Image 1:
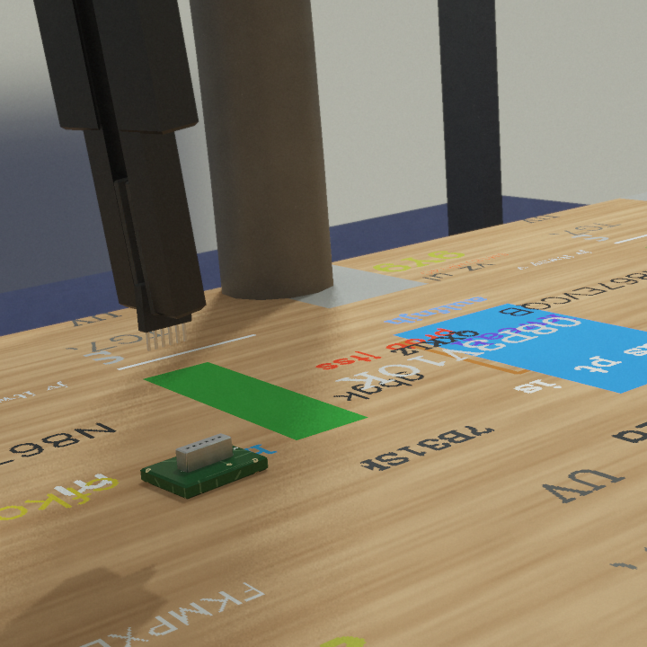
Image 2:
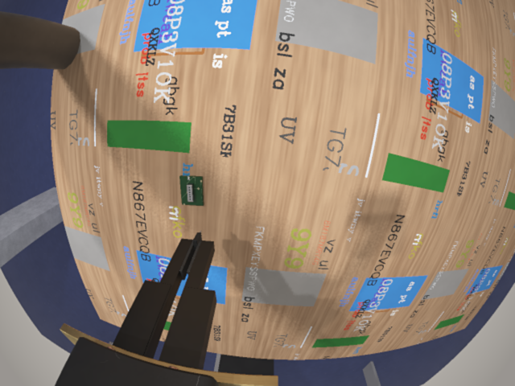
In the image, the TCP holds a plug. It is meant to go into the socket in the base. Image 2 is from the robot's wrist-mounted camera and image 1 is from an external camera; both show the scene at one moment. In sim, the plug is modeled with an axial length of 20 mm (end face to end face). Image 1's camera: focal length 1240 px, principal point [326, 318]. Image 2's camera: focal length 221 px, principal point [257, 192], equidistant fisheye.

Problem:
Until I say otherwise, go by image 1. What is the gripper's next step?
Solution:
Shift the plug 7.9 mm right and 33.0 mm farther from the camera. Then guide it straight in.
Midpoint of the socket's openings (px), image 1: [203, 442]
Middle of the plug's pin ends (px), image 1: [167, 345]
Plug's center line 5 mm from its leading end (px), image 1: [165, 329]
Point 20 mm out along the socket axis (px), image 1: [197, 383]
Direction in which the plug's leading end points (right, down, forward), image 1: [0.06, 0.97, 0.24]
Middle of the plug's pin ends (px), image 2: [201, 236]
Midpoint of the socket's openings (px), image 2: [189, 193]
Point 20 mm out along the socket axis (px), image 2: [183, 200]
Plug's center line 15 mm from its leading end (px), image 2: [197, 245]
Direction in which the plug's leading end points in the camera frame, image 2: [0.03, -0.33, 0.94]
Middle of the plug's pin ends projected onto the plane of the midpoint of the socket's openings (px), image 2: [211, 216]
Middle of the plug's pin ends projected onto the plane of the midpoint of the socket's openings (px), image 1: [181, 482]
